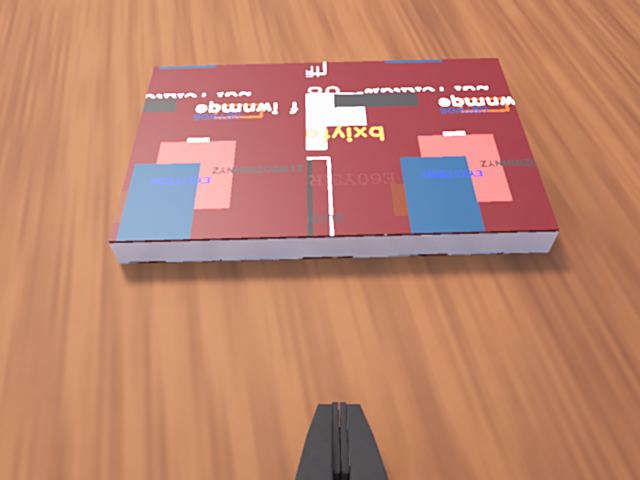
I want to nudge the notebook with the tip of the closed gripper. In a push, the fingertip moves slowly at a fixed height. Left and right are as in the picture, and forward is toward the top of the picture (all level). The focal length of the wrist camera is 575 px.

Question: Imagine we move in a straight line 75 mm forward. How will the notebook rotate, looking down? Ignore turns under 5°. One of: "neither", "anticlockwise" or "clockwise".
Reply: neither

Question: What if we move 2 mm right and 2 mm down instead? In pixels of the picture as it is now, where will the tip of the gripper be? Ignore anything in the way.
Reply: (347, 430)
